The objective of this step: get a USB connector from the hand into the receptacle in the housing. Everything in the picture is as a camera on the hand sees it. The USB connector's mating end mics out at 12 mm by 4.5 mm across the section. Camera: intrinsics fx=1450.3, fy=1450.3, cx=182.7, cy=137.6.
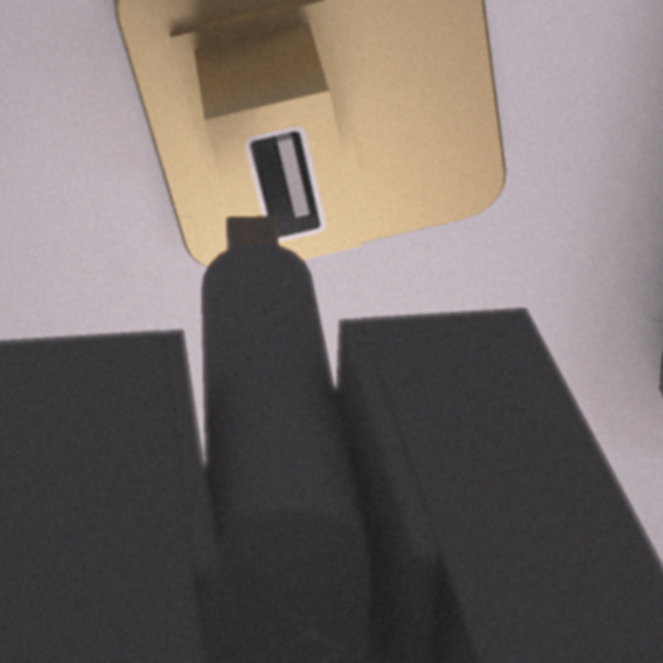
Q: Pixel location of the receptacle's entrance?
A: [286, 185]
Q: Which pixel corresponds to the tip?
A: [250, 275]
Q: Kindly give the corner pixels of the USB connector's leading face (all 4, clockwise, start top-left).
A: [225, 215], [275, 214], [275, 333], [227, 334]
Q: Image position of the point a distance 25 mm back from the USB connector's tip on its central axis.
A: [265, 412]
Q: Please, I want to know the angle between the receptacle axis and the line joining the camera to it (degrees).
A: 37.5
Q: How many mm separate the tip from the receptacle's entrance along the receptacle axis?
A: 12.2 mm
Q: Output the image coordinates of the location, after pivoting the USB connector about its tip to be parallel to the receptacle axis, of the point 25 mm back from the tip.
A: [287, 482]
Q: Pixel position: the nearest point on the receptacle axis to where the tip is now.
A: [303, 264]
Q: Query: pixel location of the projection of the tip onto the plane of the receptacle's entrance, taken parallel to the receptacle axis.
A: [236, 195]
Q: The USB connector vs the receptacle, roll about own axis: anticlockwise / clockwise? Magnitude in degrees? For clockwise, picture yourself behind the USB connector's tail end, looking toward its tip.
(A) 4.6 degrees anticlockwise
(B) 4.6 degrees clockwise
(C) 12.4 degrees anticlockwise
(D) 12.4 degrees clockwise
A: D
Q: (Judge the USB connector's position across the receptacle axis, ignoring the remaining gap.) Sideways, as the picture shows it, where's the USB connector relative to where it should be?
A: Too far left
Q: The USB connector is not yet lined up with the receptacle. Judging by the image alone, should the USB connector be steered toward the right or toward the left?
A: Toward the right
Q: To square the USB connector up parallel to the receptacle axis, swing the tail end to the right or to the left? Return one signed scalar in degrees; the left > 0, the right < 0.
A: -1.1
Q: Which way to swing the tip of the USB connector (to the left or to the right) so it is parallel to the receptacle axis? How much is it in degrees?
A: 1.1 degrees left
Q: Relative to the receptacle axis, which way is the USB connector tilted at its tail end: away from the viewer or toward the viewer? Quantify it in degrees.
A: 16.1 degrees toward
